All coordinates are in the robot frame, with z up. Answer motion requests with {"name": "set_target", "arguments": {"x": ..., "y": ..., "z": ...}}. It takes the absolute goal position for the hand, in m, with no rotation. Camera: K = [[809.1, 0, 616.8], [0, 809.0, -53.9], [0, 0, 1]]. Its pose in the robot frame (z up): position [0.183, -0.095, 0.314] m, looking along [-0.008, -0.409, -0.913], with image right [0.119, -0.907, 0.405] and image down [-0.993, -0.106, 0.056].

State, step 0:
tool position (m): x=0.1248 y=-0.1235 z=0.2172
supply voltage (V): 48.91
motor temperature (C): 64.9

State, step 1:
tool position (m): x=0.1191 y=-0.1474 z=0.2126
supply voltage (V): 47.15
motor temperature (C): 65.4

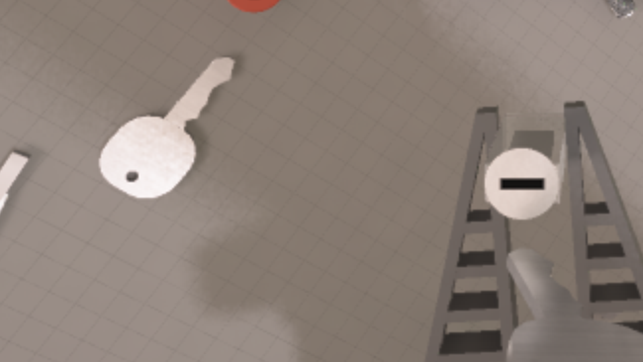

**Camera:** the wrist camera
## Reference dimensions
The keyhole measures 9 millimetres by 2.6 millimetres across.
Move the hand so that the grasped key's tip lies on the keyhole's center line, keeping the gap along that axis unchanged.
{"name": "set_target", "arguments": {"x": 0.1311, "y": -0.1448, "z": 0.2128}}
